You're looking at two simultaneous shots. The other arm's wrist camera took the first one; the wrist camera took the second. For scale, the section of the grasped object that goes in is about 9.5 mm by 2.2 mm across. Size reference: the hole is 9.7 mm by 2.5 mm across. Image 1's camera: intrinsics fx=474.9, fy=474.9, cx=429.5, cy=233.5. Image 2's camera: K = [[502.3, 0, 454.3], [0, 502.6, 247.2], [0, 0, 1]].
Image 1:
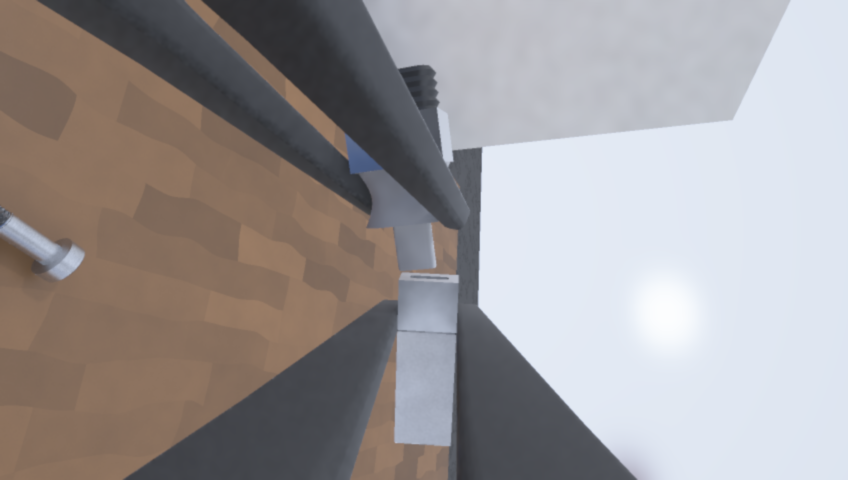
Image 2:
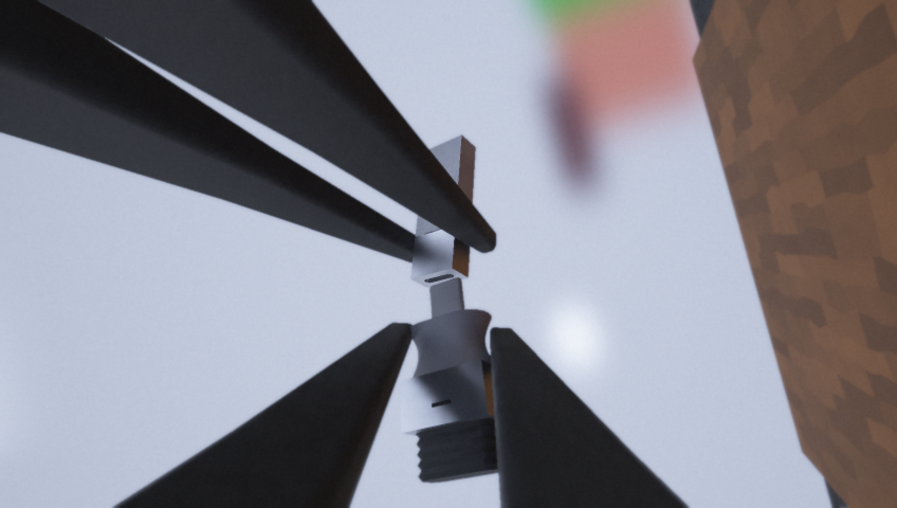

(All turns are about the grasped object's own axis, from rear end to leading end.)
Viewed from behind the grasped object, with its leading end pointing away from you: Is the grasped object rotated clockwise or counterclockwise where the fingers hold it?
counterclockwise
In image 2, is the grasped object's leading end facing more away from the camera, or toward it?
away
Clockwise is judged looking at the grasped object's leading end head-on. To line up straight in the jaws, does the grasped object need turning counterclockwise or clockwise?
counterclockwise
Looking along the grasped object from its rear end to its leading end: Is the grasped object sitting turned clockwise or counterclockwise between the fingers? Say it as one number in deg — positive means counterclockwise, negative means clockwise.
29
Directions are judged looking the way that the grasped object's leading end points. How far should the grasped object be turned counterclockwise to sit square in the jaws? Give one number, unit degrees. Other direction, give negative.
-29
